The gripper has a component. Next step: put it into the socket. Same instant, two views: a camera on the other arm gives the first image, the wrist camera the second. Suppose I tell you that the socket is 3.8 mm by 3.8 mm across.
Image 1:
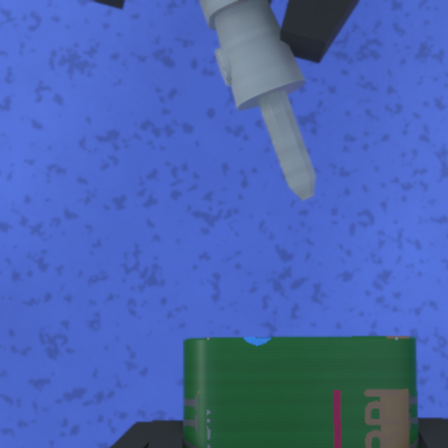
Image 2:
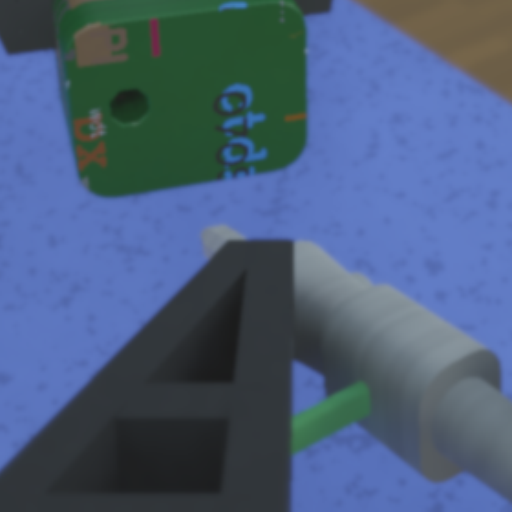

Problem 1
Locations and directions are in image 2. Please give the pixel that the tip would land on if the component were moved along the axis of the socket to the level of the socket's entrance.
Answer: (172, 140)
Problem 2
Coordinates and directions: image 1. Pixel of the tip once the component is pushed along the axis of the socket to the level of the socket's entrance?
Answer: (310, 341)
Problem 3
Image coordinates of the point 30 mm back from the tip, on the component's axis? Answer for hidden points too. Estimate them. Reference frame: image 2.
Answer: (427, 392)
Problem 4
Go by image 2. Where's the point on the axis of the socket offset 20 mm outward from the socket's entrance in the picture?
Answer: (166, 222)
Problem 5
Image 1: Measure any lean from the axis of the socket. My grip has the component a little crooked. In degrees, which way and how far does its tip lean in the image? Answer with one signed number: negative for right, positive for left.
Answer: -18.8°
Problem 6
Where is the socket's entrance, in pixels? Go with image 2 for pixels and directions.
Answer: (129, 107)
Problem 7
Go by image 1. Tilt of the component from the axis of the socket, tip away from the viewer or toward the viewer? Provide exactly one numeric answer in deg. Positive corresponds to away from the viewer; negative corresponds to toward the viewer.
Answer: 10.1
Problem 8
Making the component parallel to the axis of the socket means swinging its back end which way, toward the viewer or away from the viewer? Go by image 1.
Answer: away
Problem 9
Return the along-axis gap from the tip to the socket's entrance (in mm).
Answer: 16.5 mm
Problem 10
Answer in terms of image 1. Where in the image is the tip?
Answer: (308, 198)
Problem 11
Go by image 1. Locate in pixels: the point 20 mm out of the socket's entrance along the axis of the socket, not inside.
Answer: (347, 159)
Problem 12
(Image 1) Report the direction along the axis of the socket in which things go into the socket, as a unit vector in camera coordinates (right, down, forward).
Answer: [0.01, 1.00, -0.06]
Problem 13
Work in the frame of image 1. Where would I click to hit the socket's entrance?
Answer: (351, 339)
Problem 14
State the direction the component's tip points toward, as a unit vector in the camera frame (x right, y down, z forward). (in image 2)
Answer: [-0.60, -0.28, 0.75]
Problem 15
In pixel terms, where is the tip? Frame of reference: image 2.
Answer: (206, 234)
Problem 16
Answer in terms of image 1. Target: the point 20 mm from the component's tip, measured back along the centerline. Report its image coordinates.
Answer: (248, 32)
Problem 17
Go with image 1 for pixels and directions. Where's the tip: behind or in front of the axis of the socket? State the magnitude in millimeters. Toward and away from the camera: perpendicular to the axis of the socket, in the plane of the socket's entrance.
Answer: behind, 4.0 mm
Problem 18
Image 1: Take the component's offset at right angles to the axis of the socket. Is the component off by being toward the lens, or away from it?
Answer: Away from the lens, 4.0 mm.
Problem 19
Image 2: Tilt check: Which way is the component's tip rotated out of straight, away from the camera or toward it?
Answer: The tip is rotated 2.8° away from the camera.
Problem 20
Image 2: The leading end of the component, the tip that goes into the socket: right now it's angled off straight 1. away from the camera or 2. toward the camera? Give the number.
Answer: 1
